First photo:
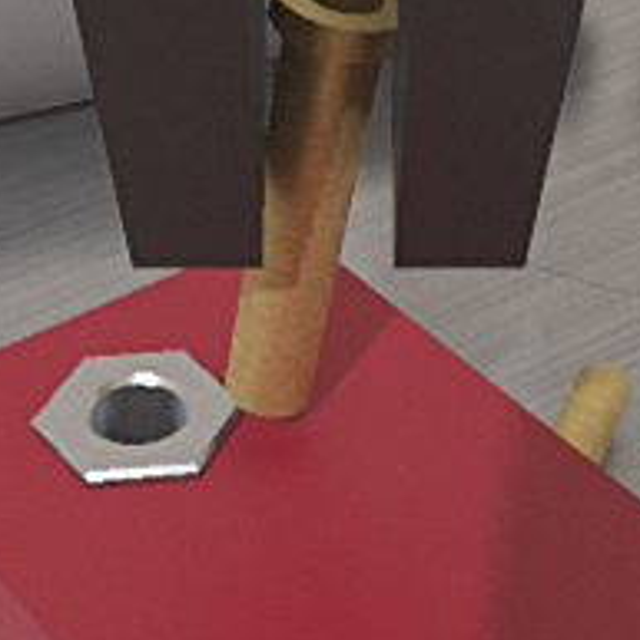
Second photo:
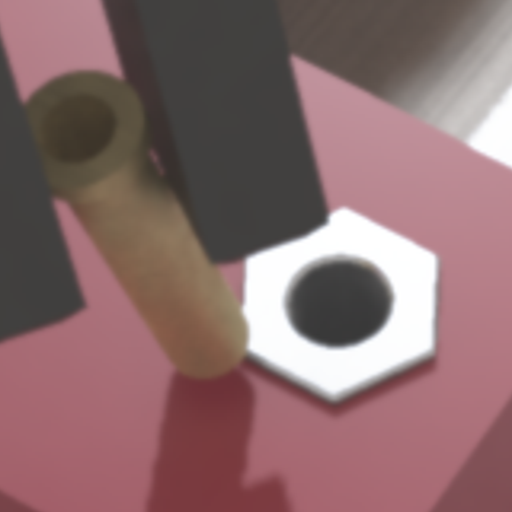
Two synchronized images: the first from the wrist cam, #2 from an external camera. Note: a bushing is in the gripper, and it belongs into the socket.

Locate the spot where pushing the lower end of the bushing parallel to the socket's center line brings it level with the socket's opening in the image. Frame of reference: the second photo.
(210, 349)
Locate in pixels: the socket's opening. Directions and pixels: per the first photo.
(138, 409)
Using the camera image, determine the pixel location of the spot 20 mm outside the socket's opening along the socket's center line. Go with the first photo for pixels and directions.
(107, 175)
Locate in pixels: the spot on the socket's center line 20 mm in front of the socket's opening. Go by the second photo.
(318, 147)
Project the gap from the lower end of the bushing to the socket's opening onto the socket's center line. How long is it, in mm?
1.6 mm
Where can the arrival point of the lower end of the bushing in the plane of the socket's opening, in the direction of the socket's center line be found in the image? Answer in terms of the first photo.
(268, 405)
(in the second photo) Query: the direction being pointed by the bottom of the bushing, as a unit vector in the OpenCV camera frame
[0.16, 0.35, 0.92]
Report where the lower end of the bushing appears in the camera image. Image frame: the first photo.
(267, 389)
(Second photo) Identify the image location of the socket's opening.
(338, 300)
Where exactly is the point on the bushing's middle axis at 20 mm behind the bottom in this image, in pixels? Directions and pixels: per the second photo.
(126, 207)
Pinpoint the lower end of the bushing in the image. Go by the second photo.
(207, 337)
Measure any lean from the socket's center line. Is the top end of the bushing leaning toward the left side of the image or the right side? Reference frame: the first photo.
Right side
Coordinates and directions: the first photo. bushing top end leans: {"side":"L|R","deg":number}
{"side":"R","deg":10}
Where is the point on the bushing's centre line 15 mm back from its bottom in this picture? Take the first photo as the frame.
(300, 218)
